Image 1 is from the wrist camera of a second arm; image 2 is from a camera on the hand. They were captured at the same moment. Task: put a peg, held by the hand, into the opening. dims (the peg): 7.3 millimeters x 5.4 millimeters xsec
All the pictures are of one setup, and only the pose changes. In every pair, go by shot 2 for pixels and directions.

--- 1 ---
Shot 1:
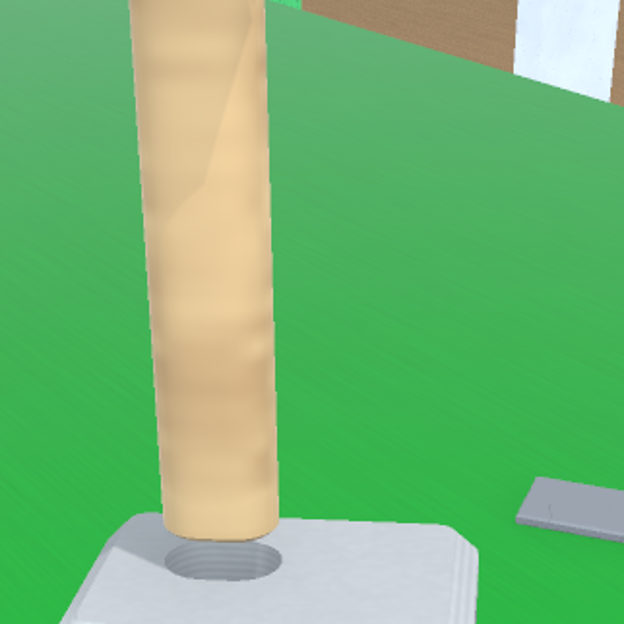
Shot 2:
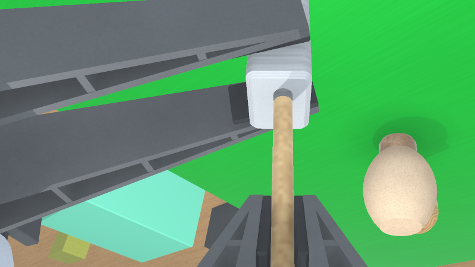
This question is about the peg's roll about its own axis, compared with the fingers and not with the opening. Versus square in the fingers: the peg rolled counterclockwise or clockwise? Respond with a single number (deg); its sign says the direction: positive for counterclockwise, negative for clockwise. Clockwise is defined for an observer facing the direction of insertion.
0.0
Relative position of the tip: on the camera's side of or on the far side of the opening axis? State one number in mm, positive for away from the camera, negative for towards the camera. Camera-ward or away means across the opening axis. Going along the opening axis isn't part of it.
0.0

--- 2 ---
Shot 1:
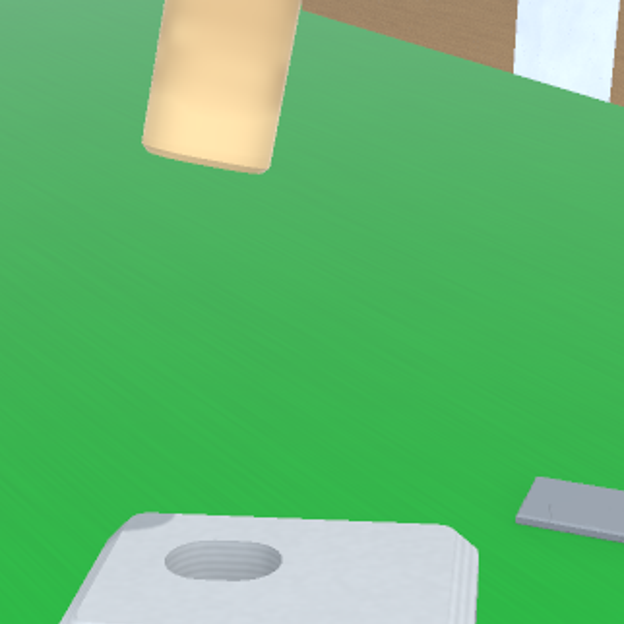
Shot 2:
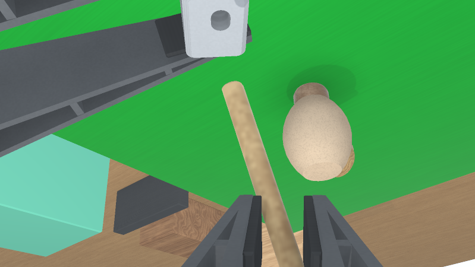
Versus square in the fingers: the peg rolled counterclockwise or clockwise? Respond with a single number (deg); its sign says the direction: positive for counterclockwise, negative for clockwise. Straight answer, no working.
12.0
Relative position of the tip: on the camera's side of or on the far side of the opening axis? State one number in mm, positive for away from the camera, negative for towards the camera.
0.0

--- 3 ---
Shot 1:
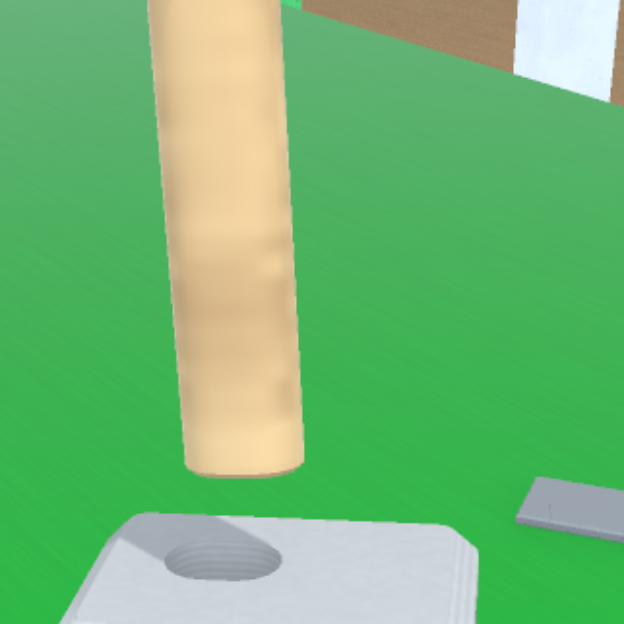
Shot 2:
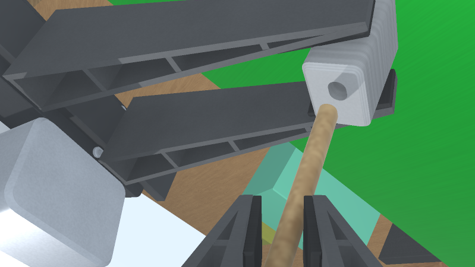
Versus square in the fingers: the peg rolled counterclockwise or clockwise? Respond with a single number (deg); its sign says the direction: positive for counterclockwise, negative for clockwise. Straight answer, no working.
11.4
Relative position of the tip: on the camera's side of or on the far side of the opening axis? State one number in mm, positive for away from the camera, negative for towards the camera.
1.9

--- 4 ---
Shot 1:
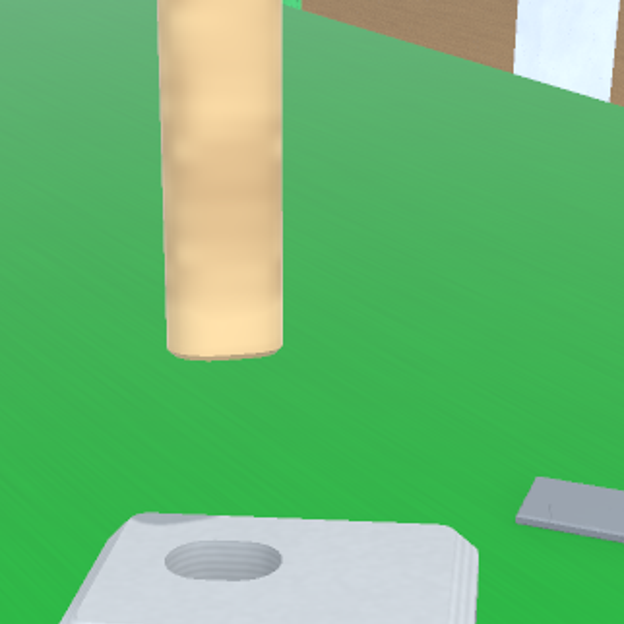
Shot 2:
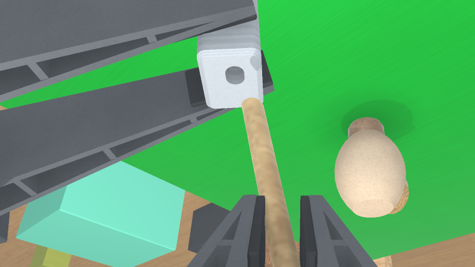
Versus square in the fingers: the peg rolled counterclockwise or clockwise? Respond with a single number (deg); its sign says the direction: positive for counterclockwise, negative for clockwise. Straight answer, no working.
27.8
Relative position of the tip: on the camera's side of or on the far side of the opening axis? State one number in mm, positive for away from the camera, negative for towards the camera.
-0.4

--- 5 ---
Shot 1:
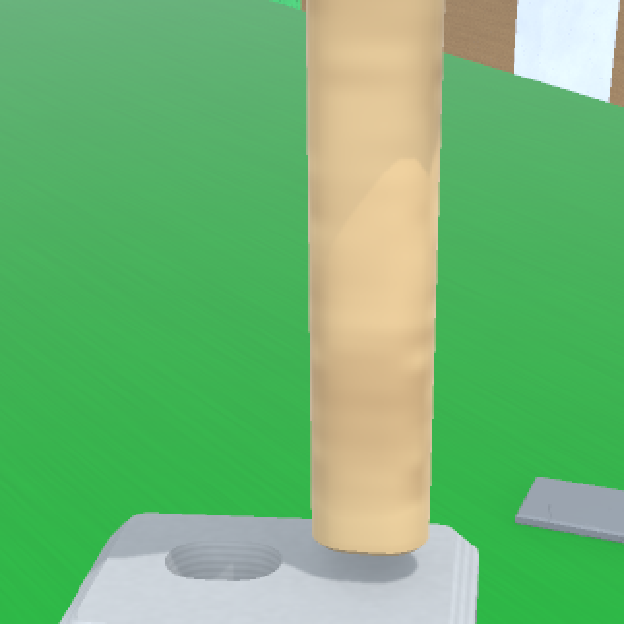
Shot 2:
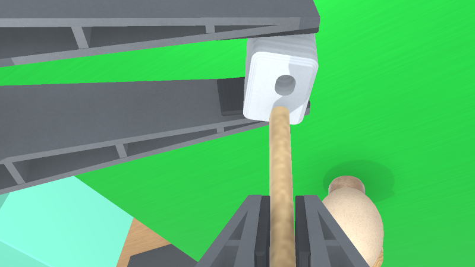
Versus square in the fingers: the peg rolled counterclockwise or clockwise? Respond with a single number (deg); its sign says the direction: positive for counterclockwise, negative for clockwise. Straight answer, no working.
-14.5
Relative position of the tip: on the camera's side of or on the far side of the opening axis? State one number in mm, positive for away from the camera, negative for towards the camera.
9.1

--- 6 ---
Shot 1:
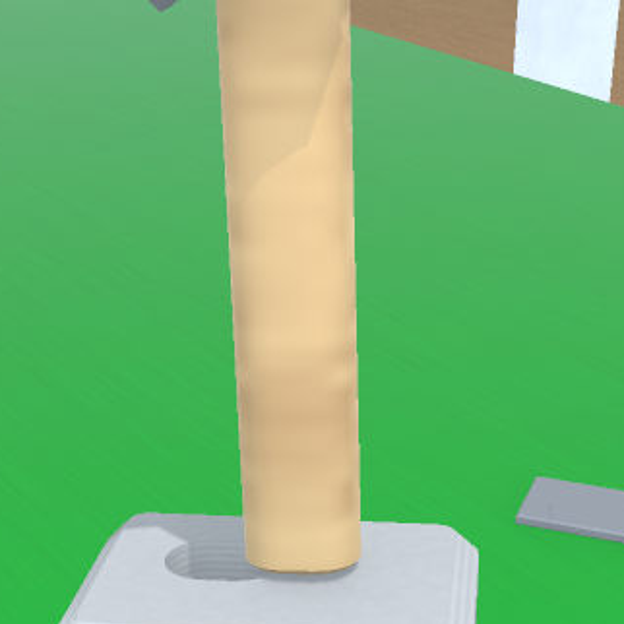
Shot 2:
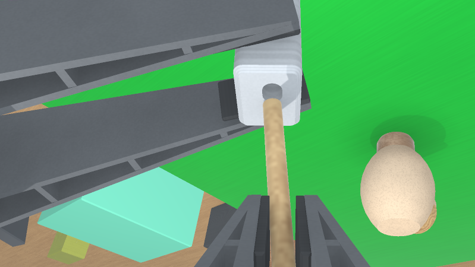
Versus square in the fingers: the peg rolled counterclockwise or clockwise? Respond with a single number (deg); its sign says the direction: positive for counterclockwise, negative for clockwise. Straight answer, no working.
0.1
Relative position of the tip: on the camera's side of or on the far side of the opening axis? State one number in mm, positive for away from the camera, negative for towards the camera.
5.1
